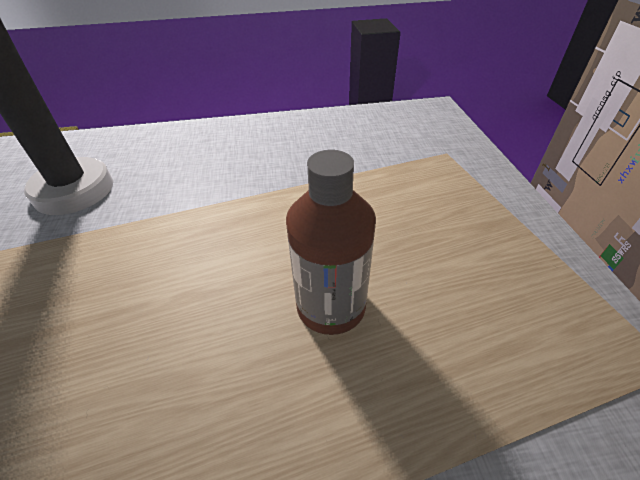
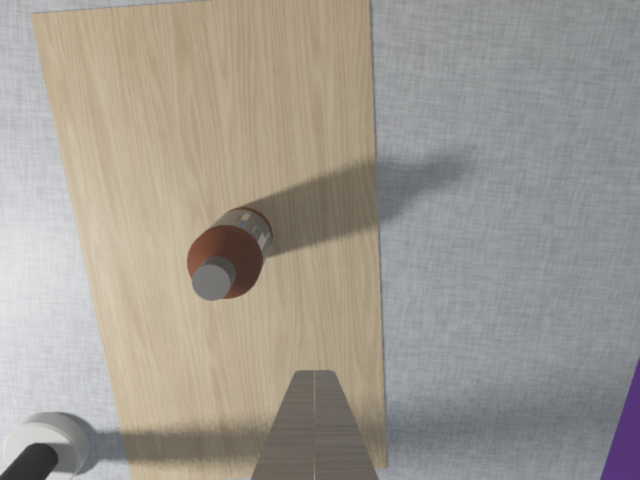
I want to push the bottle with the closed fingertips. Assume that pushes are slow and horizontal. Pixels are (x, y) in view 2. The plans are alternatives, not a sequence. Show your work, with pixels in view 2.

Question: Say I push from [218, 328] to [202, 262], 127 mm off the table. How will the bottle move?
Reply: Center of mass: [233, 250]
The push is 127 mm up, and the edge of the base is 30 mm past the center of mass.
Tipping takes table friction over about 0.2, and most tables have more.
Answer: It starts to tip over.

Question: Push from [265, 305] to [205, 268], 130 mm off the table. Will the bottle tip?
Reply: Center of mass: [233, 250]
The push is 130 mm up, and the edge of the base is 31 mm past the center of mass.
Tipping takes table friction over about 0.2, and most tables have more.
Answer: Yes
